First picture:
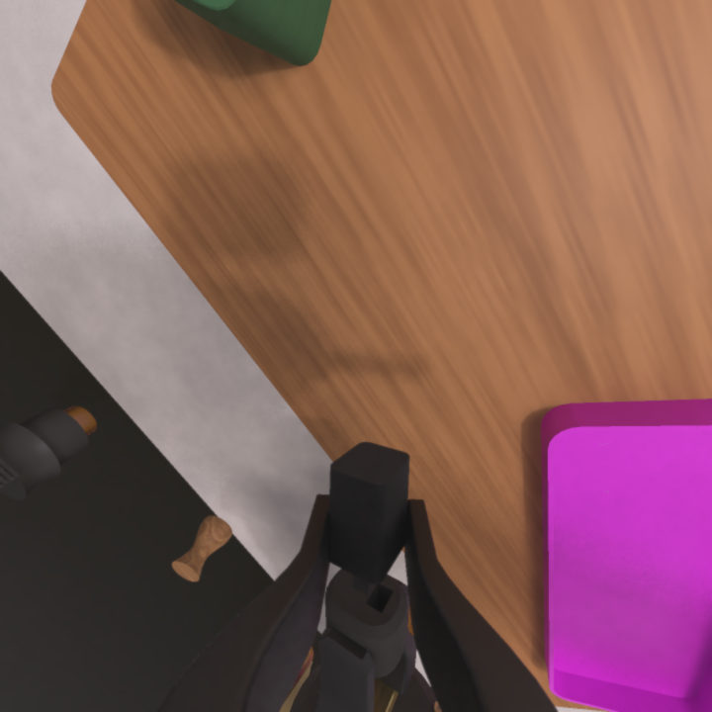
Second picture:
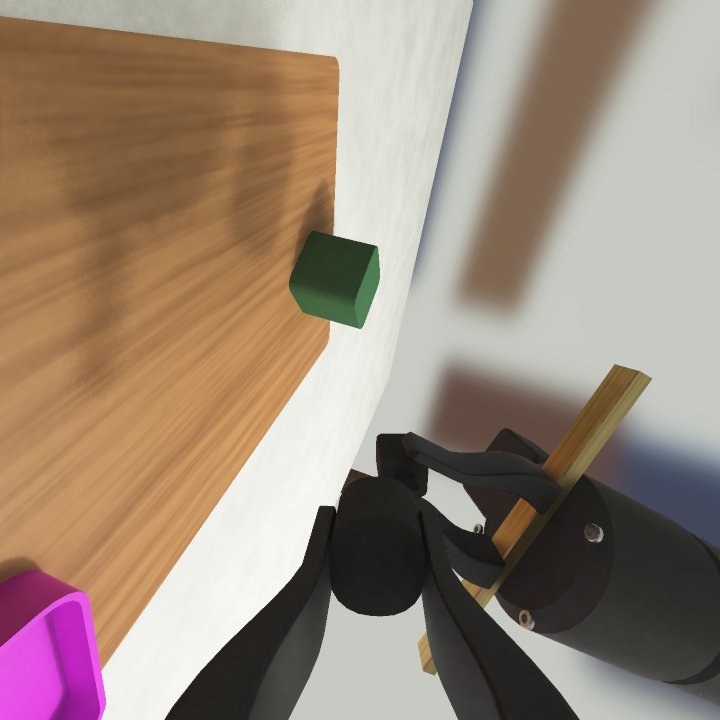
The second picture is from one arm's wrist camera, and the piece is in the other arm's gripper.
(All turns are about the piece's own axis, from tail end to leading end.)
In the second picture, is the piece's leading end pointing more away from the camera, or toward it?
toward
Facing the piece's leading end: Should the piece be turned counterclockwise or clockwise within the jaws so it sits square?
clockwise
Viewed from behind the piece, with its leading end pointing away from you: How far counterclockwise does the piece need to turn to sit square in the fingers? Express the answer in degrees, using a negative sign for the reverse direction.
+28
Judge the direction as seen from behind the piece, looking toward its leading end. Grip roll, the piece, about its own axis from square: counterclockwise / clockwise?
clockwise
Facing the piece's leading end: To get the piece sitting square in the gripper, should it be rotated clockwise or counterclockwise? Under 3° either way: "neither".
clockwise
